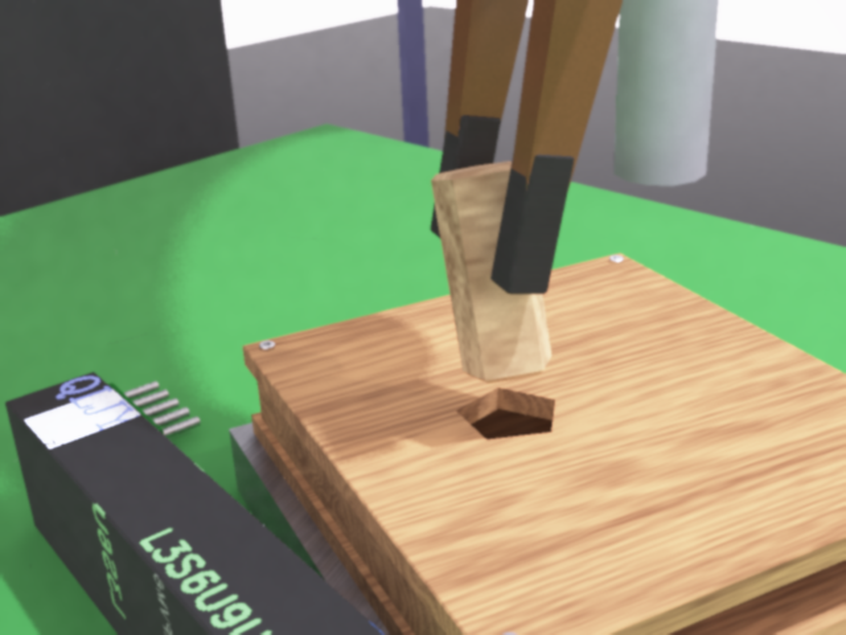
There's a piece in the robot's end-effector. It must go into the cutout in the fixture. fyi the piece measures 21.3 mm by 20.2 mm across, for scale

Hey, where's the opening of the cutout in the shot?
[509, 413]

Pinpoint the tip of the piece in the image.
[509, 371]

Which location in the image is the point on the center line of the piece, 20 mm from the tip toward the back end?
[496, 287]

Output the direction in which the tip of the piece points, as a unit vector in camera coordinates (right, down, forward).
[0.17, 0.97, 0.17]

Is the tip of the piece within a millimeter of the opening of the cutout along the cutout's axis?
No

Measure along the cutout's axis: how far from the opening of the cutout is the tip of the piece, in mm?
13.9 mm

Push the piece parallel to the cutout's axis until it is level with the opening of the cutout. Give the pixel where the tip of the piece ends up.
[510, 423]

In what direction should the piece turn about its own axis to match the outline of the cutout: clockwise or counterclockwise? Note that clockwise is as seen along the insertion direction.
Counterclockwise

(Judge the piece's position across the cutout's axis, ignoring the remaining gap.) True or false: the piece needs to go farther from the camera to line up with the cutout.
True

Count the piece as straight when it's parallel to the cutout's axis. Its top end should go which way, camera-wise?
Toward the camera.

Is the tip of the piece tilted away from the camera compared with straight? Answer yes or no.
no

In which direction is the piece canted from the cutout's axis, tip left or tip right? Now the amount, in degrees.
Right, 8°

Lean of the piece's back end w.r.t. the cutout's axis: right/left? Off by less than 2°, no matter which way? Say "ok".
Left
